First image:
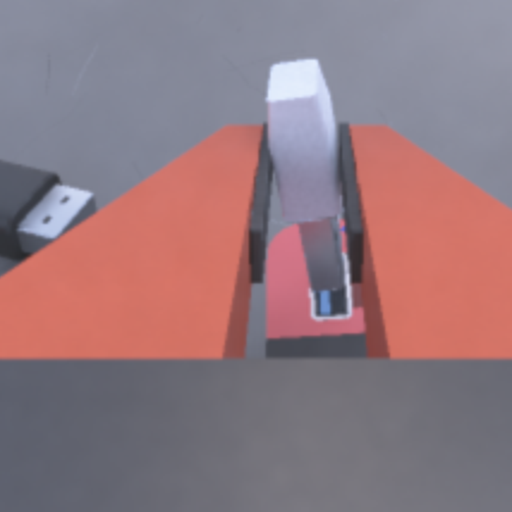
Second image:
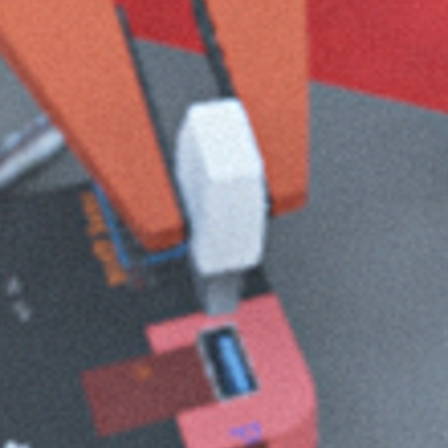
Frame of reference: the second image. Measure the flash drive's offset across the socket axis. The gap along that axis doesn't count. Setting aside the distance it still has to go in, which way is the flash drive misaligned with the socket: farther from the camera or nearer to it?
Farther
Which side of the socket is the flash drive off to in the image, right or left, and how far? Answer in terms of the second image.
Left, 1 mm
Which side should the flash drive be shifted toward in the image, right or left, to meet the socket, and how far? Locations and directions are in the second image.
Right, 1 mm
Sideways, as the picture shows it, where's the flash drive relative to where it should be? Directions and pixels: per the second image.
Too far left
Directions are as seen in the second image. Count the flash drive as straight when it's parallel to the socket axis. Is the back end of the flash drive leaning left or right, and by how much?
Right, 7°
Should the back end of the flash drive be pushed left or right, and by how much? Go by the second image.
Left, 7°
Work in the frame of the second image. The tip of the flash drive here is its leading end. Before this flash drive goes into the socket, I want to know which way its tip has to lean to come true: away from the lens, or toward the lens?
Toward the lens
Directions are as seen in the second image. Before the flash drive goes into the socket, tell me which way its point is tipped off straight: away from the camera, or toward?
Away
